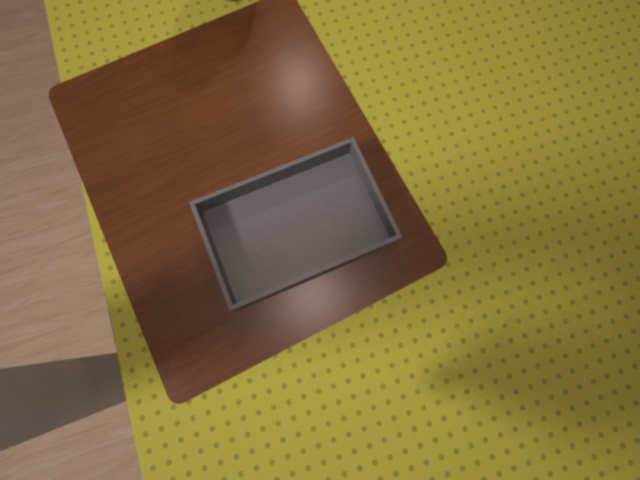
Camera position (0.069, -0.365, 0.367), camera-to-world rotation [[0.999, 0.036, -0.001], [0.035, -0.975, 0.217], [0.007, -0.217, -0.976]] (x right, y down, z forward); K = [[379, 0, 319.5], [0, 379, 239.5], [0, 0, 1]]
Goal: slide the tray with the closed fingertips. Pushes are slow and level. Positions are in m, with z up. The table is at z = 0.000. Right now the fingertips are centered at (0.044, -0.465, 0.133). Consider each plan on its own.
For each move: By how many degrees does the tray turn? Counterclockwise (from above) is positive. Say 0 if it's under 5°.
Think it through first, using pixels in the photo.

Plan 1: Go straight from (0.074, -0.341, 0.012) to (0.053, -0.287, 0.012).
Center of mass: (296, 224)
Path: (323, 298) to (304, 241)
Looking along the push, its line passes 0.002 m right of the center of mass.
That leaves almost no lever to turn it.
Answer: 0

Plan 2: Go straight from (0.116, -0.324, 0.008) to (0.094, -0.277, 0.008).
Center of mass: (296, 224)
Path: (368, 282) to (346, 233)
Looking along the push, its line passes 0.042 m right of the center of mass.
Pushing on the right turns it counterclockwise.
Answer: 16

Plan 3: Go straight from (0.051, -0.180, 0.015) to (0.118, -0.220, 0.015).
Center of mass: (296, 224)
Path: (306, 136) to (372, 176)
Looking along the push, its line passes 0.082 m left of the center of mass.
Pushing on the left turns it clockwise.
Answer: -26

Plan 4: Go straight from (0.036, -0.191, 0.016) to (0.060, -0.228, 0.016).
Center of mass: (296, 224)
Path: (291, 146) to (313, 181)
Looking along the push, its line passes 0.036 m left of the center of mass.
Pushing on the left turns it clockwise.
Answer: -14

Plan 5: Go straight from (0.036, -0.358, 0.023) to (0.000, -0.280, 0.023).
Center of mass: (296, 224)
Path: (281, 315) to (246, 229)
Looking along the push, its line passes 0.045 m left of the center of mass.
Pushing on the left turns it clockwise.
Answer: -33

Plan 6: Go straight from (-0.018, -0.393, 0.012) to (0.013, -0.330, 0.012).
Center of mass: (296, 224)
Path: (219, 352) to (259, 283)
Looking along the push, its line passes 0.001 m left of the center of mass.
The fingertip meets that side 52° from head-on, so it slides along it, and the force ends up left of the center of mass.
That turns it clockwise.
Answer: -11
